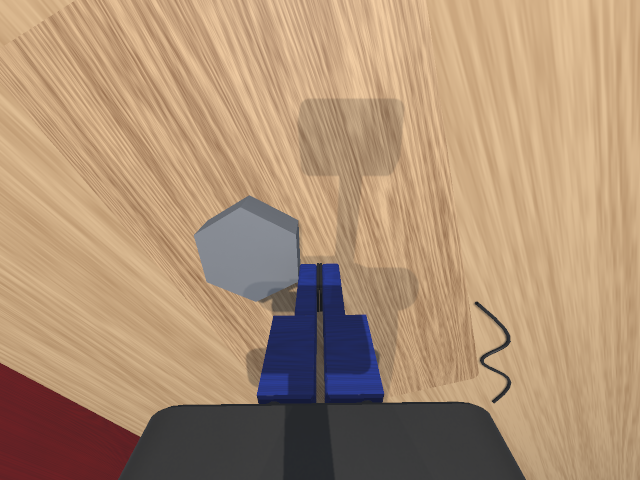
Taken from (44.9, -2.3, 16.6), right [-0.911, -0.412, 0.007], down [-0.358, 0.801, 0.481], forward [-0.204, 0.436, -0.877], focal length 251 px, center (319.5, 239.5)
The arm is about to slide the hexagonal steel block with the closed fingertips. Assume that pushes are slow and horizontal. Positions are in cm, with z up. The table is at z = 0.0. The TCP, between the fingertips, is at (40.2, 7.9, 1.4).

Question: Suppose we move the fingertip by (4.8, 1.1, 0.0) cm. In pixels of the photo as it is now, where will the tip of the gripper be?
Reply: (253, 263)

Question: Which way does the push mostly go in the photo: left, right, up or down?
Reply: left

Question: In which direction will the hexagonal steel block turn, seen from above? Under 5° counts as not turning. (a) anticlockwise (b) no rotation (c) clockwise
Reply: c

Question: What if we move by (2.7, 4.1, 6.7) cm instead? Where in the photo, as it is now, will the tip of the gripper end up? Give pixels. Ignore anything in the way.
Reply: (246, 382)

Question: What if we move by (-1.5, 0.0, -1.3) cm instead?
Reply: (336, 269)
